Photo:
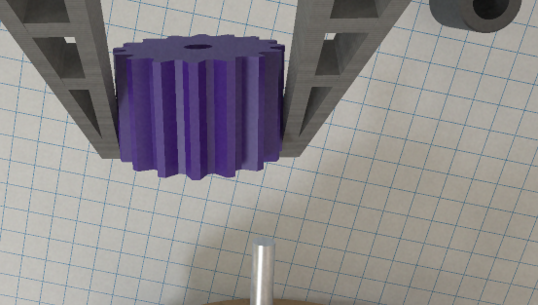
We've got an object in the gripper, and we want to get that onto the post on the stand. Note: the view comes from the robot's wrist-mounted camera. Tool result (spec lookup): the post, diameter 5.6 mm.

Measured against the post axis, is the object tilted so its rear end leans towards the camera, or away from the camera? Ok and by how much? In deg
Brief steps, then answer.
If it were straight, the object would be seen about 75° from end-on
It's seen about 71° from end-on
Its rear end leans 75 - 71 = 4° towards the camera, so its leading end points away from the camera
Final answer: Towards, 4°
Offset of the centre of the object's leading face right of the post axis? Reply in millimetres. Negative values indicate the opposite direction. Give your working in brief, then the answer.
Leading end at [200, 150], post at [263, 241]
Gap along the axis ≈ 25.5 mm
Pushed straight on, it lands at [199, 258]
Its miss has a component of 64.3 px left
Scale that way ≈ 4.28 px/mm
Offset = 64.3 / 4.28 = 15.0 mm
Final answer: -15.0
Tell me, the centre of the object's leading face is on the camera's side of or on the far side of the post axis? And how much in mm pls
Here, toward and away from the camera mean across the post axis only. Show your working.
Leading end at [200, 150], post at [263, 241]
Gap along the axis ≈ 25.5 mm
Pushed straight on, it lands at [199, 258]
Its miss has a component of 19.9 px towards the camera
Scale that way ≈ 1.78 px/mm
Offset = 19.9 / 1.78 = 11.2 mm
Final answer: Camera's side, 11.2 mm
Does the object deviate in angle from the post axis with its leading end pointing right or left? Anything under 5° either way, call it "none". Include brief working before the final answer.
Leading end at [200, 150]
20 mm back along its center line: [198, 57]
If it were straight, that would be at [201, 56]
The difference has a component of 2.6 px left
At about 4.87 px/mm, that's 2.6 / 4.87 = 0.5 mm
Its rear end leans asin(0.5 / 20) = 1° that way, so its leading end points right
Final answer: none
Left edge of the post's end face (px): [252, 241]
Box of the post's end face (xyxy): [252, 237, 275, 246]
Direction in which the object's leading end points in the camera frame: [0.03, 0.94, 0.34]
